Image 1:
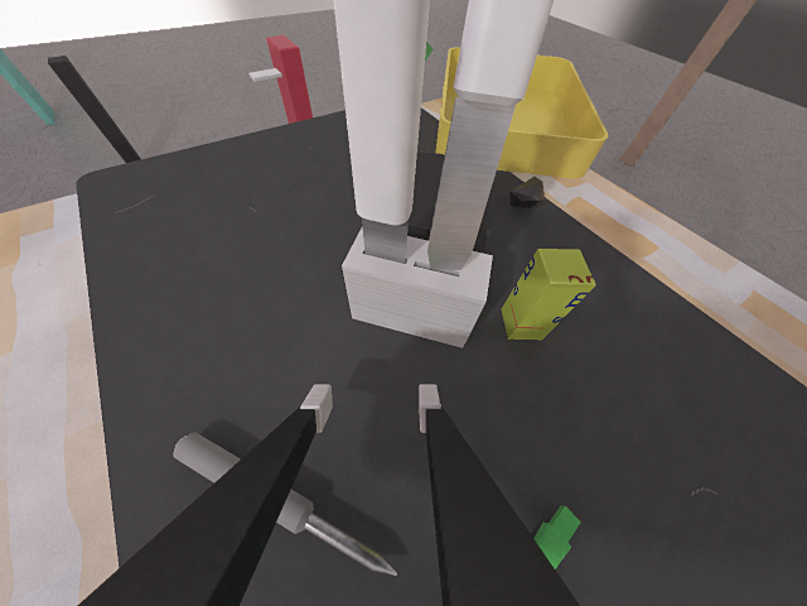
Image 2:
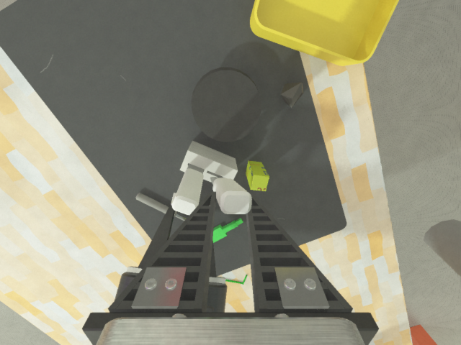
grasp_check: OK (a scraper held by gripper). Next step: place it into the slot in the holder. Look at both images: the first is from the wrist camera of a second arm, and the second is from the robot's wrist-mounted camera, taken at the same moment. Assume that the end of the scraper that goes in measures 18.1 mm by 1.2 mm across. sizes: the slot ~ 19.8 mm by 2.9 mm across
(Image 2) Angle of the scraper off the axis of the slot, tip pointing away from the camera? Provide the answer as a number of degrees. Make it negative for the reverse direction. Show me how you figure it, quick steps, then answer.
Tip at [217, 177]
50 mm back along its center line: [222, 184]
If it were straight, that would be at [216, 199]
The difference has a component of 13.7 px nearer to the camera
At about 0.95 px/mm, that's 13.7 / 0.95 = 14.4 mm
Its tail end leans asin(14.4 / 50) = 17° that way, so its tip points further from the camera
Final answer: 17
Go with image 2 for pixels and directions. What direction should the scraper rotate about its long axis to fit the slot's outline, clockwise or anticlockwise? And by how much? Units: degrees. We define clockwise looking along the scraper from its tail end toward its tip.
19° clockwise
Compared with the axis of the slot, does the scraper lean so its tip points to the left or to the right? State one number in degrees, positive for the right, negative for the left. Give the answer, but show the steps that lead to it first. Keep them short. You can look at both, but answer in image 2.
Tip at [217, 177]
50 mm back along its center line: [222, 184]
If it were straight, that would be at [216, 199]
The difference has a component of 5.3 px to the right
At about 1.08 px/mm, that's 5.3 / 1.08 = 4.9 mm
Its tail end leans asin(4.9 / 50) = 6° that way, so its tip points to the left
Final answer: -6
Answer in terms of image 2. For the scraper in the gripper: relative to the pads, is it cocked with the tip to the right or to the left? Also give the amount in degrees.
9° left
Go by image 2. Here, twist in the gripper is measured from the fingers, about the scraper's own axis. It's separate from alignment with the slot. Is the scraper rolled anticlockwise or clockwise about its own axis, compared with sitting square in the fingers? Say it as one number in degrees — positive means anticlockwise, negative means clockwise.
-4
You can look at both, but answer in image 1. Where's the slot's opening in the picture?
[436, 268]
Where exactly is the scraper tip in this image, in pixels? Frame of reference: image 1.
[445, 269]
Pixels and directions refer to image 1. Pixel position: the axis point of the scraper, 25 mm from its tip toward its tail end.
[459, 211]
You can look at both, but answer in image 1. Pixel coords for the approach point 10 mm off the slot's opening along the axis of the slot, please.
[440, 252]
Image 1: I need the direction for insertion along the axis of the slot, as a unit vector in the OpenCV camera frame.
[-0.04, 0.55, 0.83]
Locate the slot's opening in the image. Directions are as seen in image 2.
[214, 174]
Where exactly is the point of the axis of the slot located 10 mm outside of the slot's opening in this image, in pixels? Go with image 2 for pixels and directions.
[214, 178]
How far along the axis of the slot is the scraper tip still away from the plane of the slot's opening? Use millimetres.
2.1 mm
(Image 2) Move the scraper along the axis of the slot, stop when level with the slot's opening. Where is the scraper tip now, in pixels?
[217, 176]
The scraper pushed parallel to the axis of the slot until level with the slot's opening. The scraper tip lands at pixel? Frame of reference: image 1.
[444, 272]
